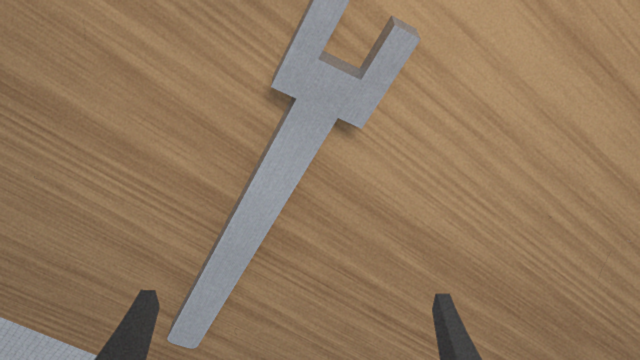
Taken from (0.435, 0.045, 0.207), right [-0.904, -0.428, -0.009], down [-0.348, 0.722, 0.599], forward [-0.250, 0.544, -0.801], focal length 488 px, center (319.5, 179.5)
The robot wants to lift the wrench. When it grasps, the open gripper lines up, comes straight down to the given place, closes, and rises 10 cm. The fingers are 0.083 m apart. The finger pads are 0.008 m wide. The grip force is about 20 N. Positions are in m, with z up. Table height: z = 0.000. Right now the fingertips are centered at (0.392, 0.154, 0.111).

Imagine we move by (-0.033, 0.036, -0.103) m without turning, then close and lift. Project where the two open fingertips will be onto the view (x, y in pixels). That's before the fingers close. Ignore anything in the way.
(256, 201) and (414, 203)

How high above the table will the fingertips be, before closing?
0.008 m

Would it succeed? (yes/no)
no

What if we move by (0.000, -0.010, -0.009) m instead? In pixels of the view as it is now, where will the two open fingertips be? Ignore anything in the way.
(174, 253) and (447, 256)
